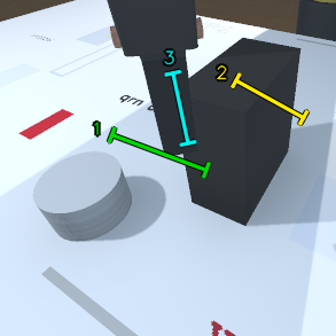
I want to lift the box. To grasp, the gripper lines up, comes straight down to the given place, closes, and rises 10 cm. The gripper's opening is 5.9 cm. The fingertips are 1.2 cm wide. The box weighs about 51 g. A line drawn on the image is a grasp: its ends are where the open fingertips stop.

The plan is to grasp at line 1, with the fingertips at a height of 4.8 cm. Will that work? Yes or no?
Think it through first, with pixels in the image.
Open fingertips: (111, 134) and (206, 170)
Way in: clear.
Between the pads: nothing. They close 0.4 cm to the side of it.
Answer: No
